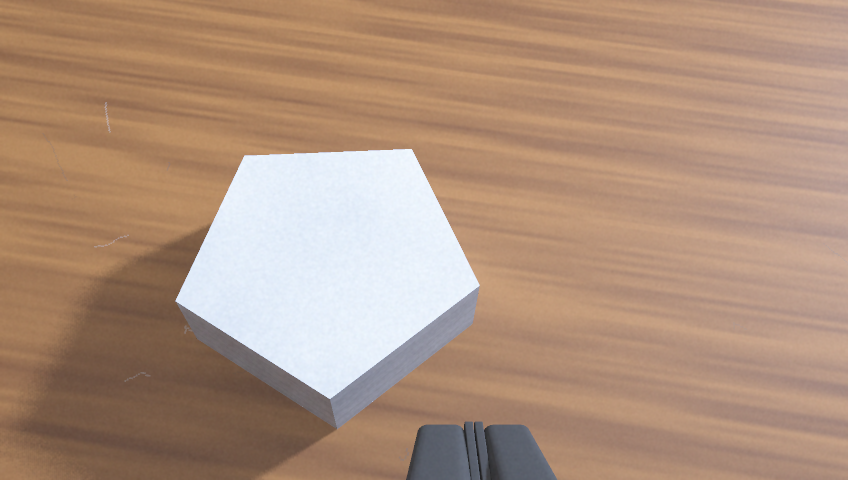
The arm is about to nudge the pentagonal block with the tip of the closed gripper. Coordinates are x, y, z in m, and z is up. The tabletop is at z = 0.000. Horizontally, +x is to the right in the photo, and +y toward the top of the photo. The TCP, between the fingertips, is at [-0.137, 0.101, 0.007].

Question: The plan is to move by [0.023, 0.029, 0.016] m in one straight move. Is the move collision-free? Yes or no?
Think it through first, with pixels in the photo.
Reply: Path of the gripper's tip: [471, 455] to [623, 238]
Height above the table: 0.007 m to 0.022 m
Nothing is in the way.
Answer: Yes

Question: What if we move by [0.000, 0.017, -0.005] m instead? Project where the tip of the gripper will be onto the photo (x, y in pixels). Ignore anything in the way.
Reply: [464, 360]
